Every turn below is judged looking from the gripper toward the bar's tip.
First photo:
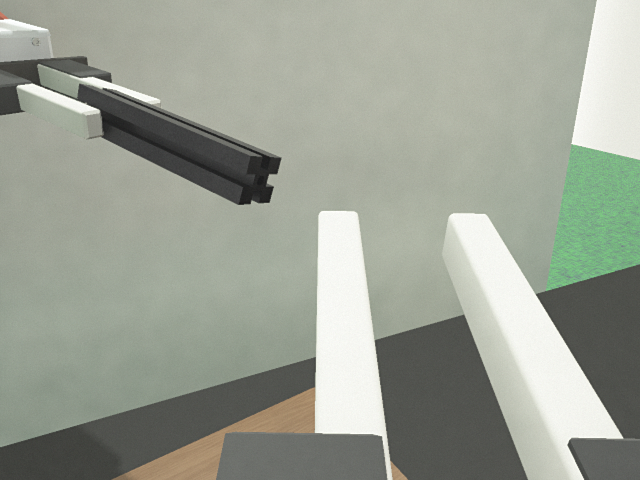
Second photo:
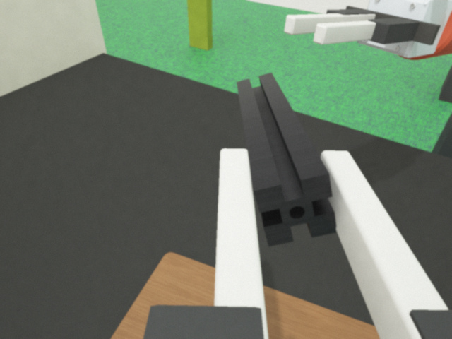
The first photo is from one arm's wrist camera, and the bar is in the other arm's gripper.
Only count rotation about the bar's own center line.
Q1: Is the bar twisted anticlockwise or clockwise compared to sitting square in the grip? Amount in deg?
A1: 16 degrees anticlockwise

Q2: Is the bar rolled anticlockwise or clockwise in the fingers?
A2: anticlockwise
